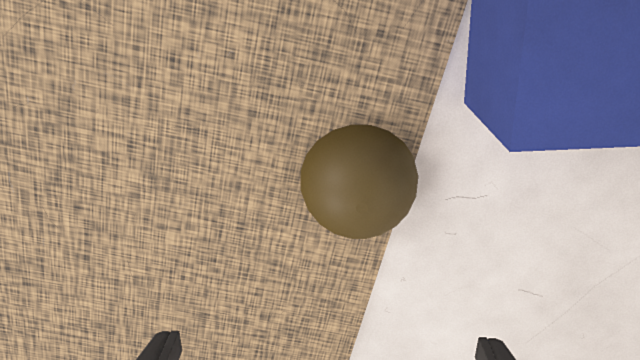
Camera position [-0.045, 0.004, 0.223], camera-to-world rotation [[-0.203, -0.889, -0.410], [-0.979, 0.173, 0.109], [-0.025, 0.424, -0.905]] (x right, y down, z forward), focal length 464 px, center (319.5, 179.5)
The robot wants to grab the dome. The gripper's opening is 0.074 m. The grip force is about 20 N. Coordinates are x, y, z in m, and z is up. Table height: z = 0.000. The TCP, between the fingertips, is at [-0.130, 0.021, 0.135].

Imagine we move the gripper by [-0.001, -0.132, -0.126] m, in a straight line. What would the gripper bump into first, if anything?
The box

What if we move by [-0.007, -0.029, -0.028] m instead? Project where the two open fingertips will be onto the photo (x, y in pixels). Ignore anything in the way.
[306, 278] and [549, 282]

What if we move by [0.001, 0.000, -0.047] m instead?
[221, 236] and [436, 239]

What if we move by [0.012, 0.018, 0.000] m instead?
[95, 312] and [396, 318]

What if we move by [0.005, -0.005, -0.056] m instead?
[237, 211] and [445, 215]
